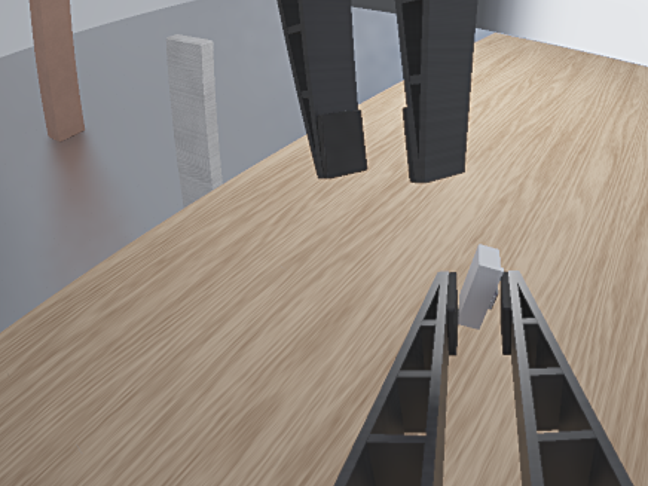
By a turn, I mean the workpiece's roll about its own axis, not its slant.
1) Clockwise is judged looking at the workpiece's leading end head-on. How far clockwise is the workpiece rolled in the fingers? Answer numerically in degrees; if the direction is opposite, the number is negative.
-19

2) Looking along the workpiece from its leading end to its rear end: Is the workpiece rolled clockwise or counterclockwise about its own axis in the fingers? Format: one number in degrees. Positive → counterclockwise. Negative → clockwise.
19

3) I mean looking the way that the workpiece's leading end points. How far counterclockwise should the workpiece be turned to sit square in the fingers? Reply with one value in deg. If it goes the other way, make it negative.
19
